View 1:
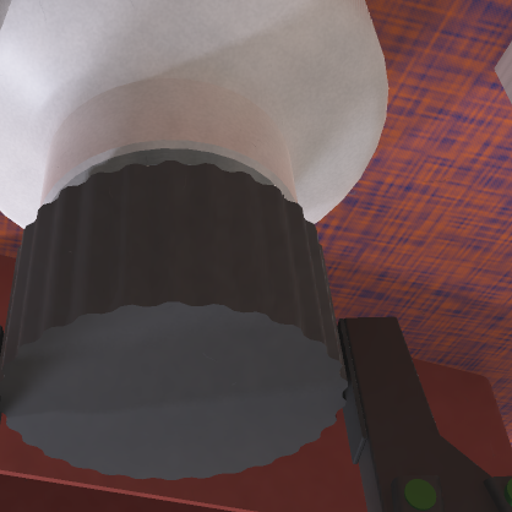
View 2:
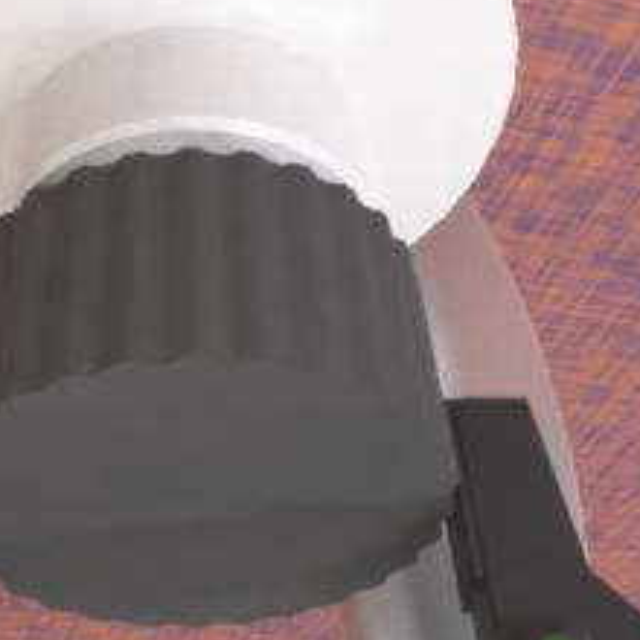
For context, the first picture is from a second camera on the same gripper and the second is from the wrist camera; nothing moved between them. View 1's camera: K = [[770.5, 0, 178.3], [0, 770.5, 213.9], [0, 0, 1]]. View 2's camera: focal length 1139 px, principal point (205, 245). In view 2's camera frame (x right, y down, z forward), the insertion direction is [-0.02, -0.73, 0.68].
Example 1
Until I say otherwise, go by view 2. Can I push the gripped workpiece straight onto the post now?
Yes. It's lined up and straight, so slide it straight on.
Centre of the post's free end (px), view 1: (169, 242)
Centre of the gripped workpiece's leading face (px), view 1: (170, 271)
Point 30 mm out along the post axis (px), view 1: (171, 369)
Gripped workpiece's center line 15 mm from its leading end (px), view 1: (171, 334)
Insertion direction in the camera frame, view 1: [-0.02, -0.73, 0.68]
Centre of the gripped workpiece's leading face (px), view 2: (191, 315)
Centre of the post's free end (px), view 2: (190, 271)
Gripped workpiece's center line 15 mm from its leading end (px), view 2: (193, 409)
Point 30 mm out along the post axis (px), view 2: (194, 460)
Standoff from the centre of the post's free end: 8 mm
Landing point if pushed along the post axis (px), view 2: (190, 271)
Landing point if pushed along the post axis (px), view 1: (169, 241)
